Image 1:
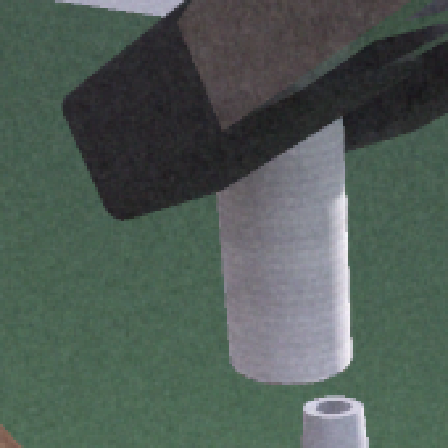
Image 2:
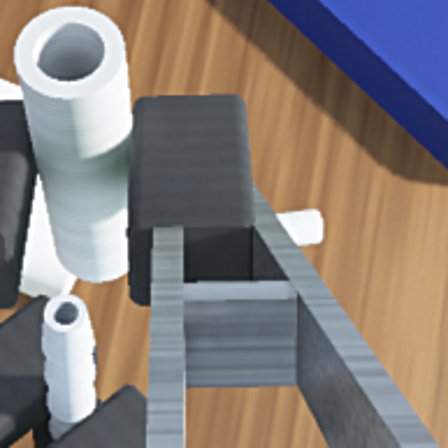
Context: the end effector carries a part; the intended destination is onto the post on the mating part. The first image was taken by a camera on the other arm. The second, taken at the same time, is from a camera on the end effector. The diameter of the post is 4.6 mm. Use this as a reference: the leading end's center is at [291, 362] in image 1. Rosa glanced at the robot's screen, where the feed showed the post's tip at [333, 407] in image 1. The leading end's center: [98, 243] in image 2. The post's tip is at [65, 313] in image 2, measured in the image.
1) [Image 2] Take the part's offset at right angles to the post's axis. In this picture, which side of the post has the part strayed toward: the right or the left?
It has strayed toward the right.
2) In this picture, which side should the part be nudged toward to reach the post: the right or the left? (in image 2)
It should be nudged toward the left.
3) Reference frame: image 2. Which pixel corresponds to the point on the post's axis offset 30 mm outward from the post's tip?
[51, 109]
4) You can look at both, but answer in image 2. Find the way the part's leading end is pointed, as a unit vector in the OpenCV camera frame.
[0.03, 0.49, 0.87]
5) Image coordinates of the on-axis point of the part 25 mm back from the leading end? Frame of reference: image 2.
[75, 88]
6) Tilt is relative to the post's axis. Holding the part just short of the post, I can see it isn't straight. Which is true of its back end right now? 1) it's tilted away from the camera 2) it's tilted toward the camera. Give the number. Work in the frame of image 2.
2
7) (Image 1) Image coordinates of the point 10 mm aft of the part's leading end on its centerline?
[282, 206]
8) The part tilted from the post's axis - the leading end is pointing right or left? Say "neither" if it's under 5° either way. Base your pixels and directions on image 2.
neither
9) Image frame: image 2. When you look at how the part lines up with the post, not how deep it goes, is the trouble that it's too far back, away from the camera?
Yes
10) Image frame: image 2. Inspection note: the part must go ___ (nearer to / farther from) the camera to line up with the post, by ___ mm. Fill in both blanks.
Nearer to, 6 mm
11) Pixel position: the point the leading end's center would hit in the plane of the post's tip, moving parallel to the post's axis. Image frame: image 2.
[98, 247]
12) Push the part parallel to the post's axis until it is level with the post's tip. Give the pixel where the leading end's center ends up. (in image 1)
[292, 371]
